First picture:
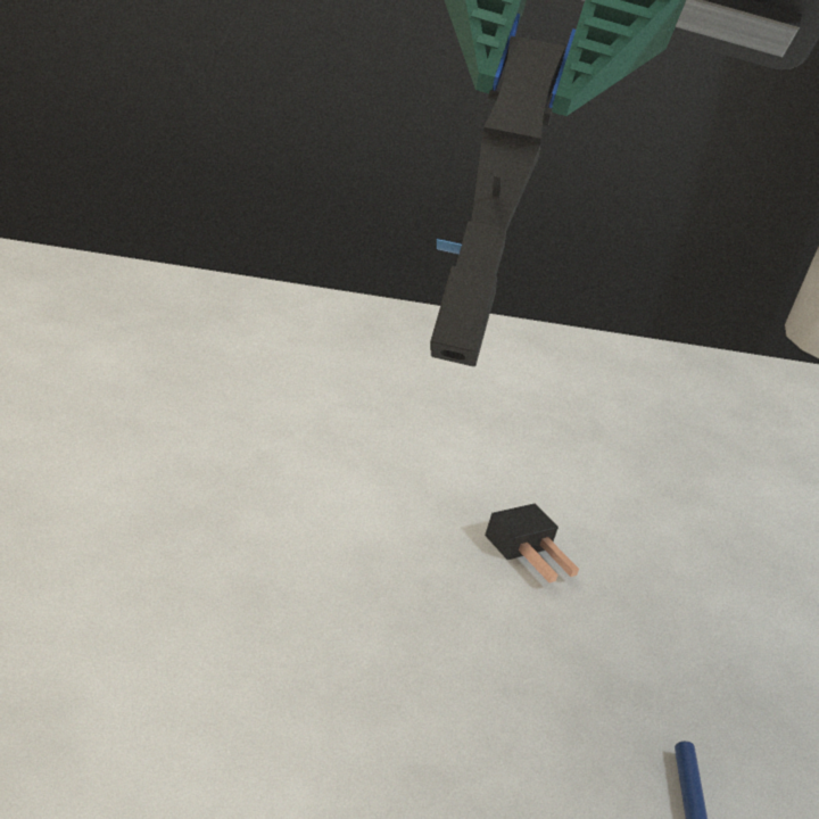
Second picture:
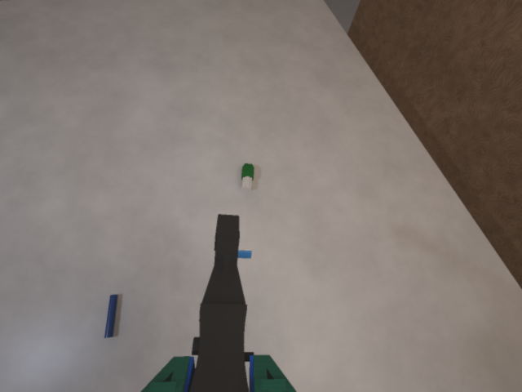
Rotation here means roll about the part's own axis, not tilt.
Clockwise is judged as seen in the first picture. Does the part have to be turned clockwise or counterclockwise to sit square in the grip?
clockwise
